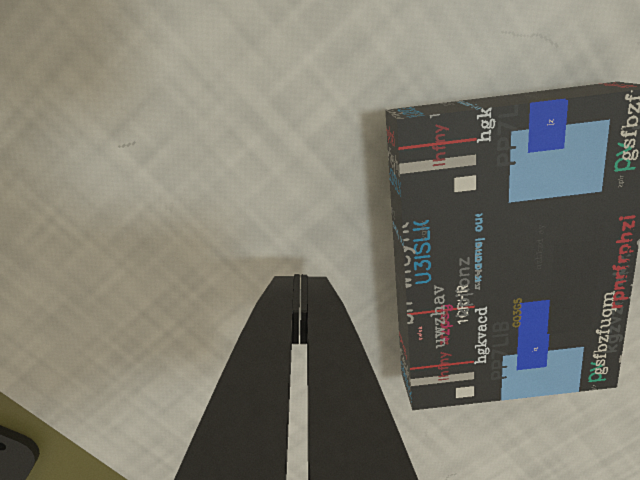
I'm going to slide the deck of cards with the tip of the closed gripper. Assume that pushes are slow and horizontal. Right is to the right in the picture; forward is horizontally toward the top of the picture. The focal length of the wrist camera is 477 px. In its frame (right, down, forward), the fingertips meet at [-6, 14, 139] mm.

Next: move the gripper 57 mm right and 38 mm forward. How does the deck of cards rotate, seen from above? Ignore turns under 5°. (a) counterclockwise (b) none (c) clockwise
c
